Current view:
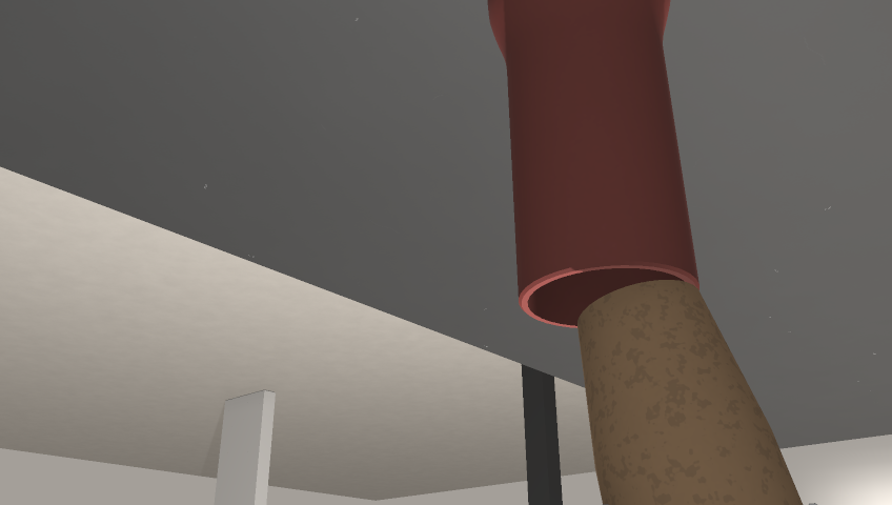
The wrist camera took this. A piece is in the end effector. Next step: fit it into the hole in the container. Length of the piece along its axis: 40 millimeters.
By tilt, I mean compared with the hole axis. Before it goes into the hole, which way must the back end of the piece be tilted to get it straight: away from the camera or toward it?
The back end must be tilted 5° away from the camera.
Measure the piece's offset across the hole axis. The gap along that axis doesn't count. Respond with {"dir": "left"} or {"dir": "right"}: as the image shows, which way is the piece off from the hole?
{"dir": "right"}
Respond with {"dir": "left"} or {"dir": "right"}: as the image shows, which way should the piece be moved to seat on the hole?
{"dir": "left"}
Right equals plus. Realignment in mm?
-4.0 mm
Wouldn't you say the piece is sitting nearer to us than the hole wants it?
No
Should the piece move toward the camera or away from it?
toward
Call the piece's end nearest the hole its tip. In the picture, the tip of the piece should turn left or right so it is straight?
right
